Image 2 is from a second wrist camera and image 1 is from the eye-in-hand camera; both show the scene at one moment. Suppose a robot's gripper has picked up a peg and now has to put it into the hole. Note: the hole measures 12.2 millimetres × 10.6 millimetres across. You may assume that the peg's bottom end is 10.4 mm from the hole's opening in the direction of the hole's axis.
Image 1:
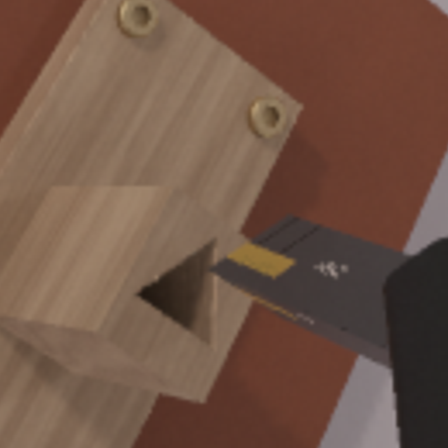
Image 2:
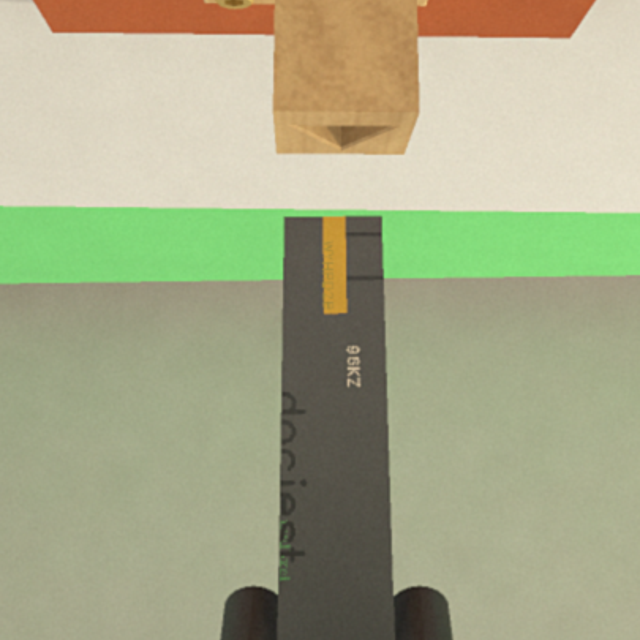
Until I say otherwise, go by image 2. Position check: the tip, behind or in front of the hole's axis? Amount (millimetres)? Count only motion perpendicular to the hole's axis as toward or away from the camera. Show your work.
Image 2: tip at (333, 226), hole at (343, 134)
Image 1: tip at (260, 267), hole at (189, 293)
Let g be the gap along the axis, d the offset away from image 2's camera, and s the offset to the right in image 2
s ≈ -1.3 mm
In image 2 it looks 11.3 mm out along the axis: 0.96 g + 0.27 d = 11.3
In image 1 it looks -3.8 mm across the axis (down is positive): -0.93 d - 0.37 s = -3.8
Solving: g = 10.5 mm, d = 4.6 mm
So: behind, 4.6 mm
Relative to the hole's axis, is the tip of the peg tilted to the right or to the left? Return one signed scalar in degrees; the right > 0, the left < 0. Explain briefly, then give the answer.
Tip at (333, 226)
30 mm back along its center line: (335, 484)
If it were straight, that would be at (333, 486)
The difference has a component of 2.2 px to the right
At about 8.93 px/mm, that's 2.2 / 8.93 = 0.2 mm
Its rear end leans asin(0.2 / 30) = 0° that way
So: 0
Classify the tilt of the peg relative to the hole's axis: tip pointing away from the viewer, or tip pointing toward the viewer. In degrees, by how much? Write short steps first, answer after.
If it were straight, the peg would be seen about 79° from end-on
It's seen about 70° from end-on
Its rear end leans 79 - 70 = 9° toward the viewer, so its tip points away from the viewer
So: away, 9 deg
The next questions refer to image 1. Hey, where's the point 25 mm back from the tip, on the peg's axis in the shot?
(374, 314)
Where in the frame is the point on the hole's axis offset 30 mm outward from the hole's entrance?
(335, 310)
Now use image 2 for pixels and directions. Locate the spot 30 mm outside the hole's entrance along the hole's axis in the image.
(344, 389)
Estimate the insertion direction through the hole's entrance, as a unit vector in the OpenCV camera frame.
[0.00, -0.95, 0.31]
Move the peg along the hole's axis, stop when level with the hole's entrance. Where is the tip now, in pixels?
(333, 144)
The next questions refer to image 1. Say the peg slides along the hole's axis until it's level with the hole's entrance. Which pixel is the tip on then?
(213, 263)
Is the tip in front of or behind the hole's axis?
behind
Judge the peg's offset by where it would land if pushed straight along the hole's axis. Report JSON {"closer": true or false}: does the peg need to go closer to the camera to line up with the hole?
{"closer": true}
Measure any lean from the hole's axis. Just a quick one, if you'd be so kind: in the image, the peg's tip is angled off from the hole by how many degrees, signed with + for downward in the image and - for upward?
-8°
